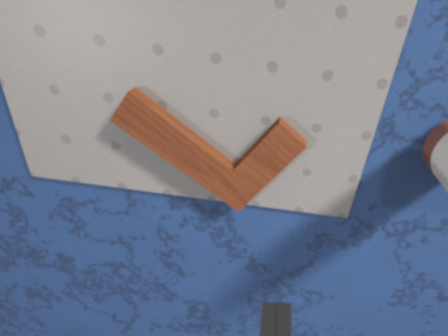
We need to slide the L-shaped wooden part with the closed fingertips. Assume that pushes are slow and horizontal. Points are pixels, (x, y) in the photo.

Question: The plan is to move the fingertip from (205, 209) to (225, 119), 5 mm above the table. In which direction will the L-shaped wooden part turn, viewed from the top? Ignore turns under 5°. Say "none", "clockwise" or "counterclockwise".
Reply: counterclockwise
